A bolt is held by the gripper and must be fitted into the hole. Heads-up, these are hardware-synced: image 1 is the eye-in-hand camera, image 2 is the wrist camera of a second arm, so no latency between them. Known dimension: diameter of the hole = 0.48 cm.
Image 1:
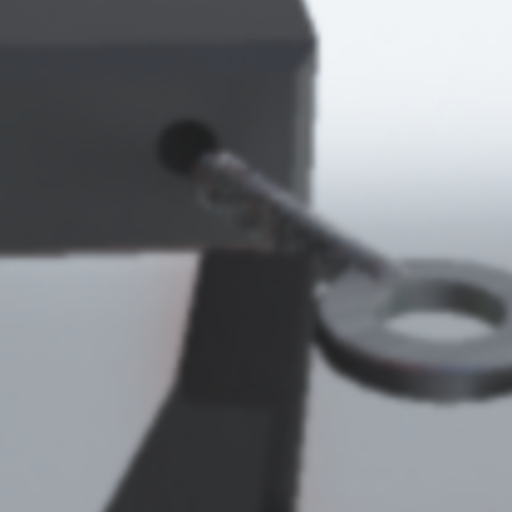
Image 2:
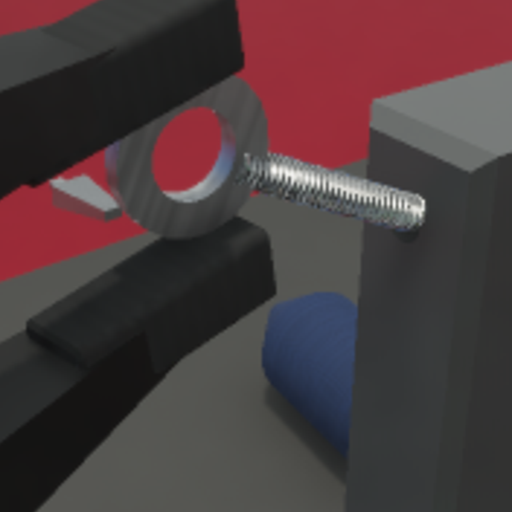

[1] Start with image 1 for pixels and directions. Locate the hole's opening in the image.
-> (187, 147)
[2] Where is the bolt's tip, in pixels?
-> (211, 176)
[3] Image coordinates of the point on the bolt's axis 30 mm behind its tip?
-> (449, 332)
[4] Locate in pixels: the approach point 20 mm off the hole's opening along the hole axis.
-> (211, 288)
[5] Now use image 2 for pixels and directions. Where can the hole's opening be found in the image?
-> (403, 220)
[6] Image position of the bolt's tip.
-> (412, 213)
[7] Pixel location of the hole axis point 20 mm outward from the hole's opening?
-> (254, 272)
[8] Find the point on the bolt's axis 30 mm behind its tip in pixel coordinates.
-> (177, 148)
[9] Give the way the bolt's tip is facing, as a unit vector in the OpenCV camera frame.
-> [0.73, 0.04, 0.68]
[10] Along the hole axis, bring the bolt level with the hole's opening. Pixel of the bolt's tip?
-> (418, 211)
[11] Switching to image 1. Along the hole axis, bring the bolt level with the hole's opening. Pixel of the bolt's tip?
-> (210, 171)
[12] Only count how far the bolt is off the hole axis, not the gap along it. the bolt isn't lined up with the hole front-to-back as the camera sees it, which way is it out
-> back, away from the camera
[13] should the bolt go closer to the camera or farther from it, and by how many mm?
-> closer to the camera, 2 mm
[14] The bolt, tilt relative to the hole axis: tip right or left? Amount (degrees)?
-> Left, 25°
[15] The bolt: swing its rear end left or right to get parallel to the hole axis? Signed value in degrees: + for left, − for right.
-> 25
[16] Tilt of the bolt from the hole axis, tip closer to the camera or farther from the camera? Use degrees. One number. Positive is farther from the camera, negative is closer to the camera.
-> 2
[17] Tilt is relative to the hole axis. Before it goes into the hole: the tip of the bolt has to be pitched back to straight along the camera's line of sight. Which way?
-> Toward the lens
